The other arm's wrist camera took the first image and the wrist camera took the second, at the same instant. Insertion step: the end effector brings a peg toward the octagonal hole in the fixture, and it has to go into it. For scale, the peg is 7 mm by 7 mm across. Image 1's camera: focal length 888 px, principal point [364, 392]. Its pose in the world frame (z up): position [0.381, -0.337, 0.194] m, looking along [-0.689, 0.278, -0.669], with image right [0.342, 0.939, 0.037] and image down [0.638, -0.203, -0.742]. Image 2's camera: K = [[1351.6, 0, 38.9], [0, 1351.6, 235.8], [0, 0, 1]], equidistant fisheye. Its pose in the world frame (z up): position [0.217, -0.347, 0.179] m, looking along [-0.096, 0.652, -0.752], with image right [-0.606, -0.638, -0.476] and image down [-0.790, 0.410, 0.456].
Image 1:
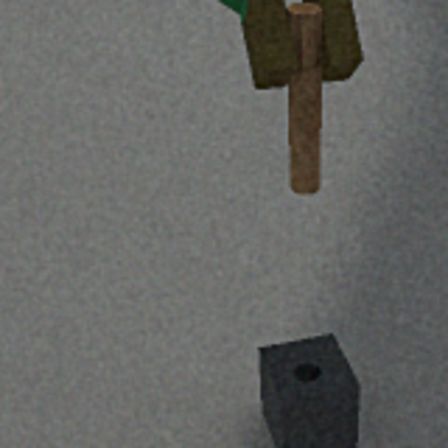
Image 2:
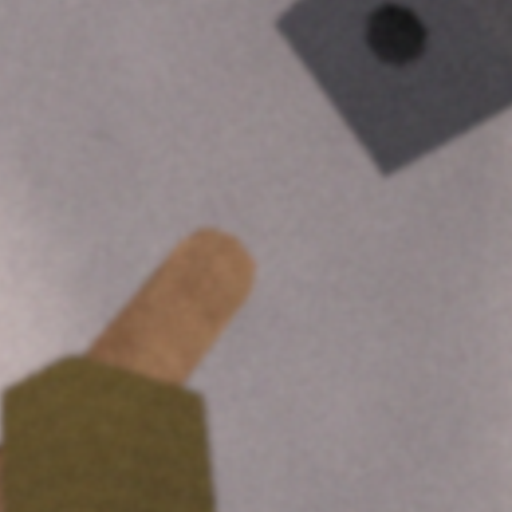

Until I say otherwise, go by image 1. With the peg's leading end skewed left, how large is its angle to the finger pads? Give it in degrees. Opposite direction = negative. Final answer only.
0
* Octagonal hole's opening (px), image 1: [306, 372]
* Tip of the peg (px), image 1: [305, 187]
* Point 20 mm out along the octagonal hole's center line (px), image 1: [306, 317]
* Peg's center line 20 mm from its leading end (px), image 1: [304, 109]
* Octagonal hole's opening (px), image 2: [395, 34]
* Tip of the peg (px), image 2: [217, 264]
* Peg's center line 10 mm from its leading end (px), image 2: [170, 323]
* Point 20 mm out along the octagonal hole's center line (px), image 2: [349, 94]
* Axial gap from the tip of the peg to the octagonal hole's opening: 59.6 mm
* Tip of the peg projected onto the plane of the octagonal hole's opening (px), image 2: [395, 34]
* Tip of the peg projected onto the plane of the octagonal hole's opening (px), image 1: [306, 372]
